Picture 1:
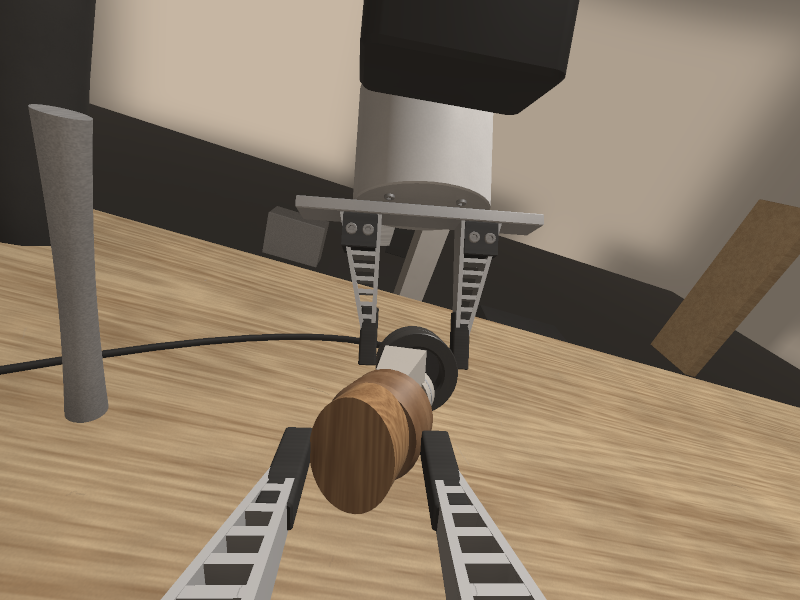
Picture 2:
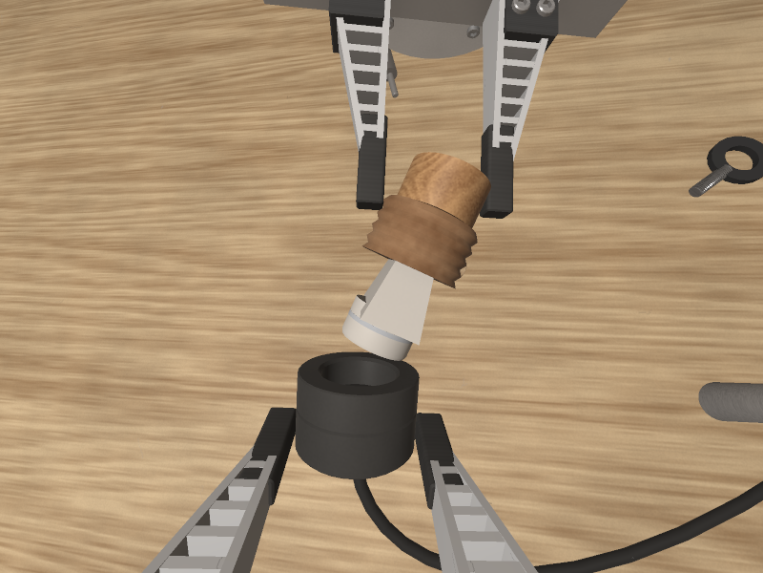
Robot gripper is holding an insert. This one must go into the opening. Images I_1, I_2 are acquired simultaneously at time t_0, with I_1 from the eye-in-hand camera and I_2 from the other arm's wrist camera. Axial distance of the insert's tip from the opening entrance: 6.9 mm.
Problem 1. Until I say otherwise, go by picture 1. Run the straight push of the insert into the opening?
No. Swing the insert's rear end 20° right and 7° away from the camera, pivoting on its leading end. Move the insert 5.8 mm right and 3.4 mm towards the camera. Then slide it straight in.
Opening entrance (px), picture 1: [417, 374]
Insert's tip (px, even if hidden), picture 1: [408, 390]
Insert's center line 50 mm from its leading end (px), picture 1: [363, 441]
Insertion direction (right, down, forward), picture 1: [-0.07, -0.07, 1.00]
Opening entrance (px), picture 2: [359, 369]
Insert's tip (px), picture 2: [373, 344]
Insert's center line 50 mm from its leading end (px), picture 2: [438, 202]
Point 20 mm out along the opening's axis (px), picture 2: [362, 306]
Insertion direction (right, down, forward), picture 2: [-0.06, 0.99, 0.11]
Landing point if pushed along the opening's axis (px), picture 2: [371, 364]
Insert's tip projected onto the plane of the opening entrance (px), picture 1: [407, 385]
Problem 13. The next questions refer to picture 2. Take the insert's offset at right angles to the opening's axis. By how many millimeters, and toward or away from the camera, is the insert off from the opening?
5.5 mm away from the camera.
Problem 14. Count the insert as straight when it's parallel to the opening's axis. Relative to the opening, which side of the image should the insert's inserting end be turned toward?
Right
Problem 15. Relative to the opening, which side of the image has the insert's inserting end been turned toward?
Left
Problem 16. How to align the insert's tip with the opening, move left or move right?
Left
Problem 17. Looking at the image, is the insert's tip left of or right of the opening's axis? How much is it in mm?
Right, 3.9 mm
